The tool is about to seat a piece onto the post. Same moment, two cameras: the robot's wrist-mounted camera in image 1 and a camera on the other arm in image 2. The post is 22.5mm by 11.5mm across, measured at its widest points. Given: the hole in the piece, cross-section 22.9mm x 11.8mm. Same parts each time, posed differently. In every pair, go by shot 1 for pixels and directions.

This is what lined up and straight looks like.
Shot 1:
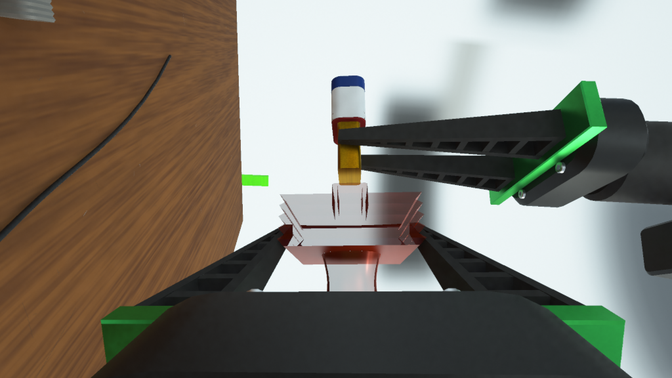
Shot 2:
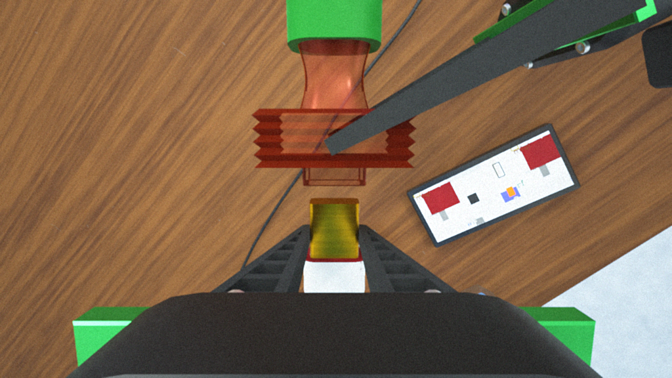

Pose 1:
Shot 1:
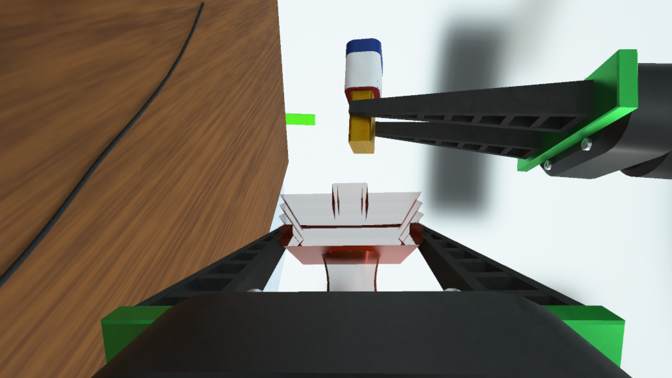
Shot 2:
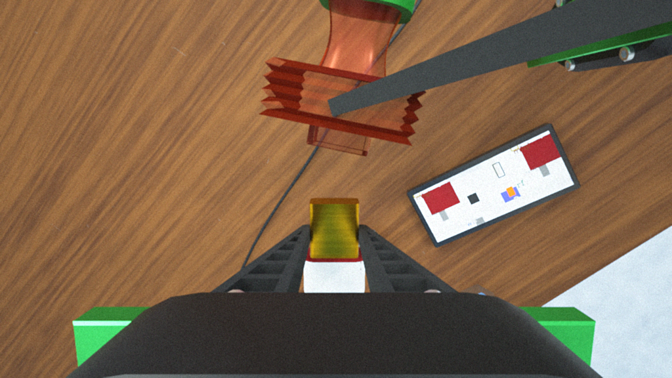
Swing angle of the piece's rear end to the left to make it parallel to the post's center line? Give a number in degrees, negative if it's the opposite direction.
3

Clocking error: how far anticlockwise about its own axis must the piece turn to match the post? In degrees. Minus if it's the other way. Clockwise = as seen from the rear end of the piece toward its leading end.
8

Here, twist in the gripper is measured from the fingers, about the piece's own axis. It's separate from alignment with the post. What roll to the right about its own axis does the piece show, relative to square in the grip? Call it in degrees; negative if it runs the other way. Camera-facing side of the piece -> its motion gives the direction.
0
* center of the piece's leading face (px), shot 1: (349, 192)
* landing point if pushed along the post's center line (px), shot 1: (351, 146)

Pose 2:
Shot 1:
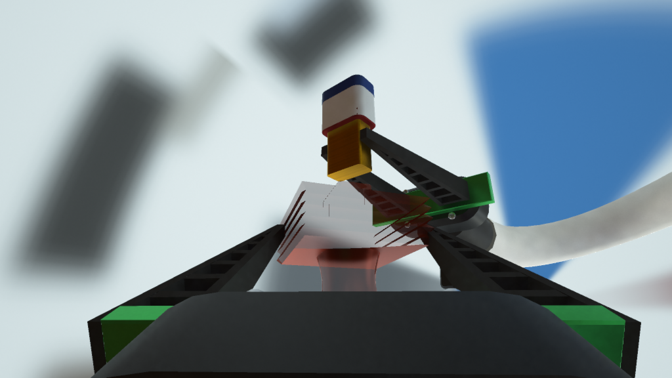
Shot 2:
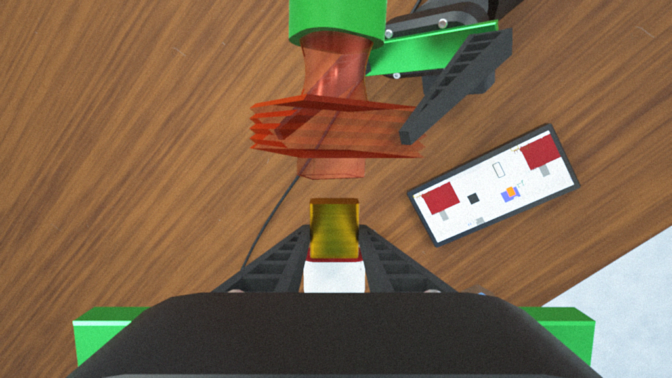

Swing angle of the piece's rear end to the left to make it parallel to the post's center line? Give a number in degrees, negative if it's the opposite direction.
1

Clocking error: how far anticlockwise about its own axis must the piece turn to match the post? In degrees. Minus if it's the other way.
-32

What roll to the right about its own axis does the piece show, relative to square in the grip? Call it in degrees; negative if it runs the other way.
21
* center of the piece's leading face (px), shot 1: (345, 193)
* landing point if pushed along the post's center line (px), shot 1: (345, 173)
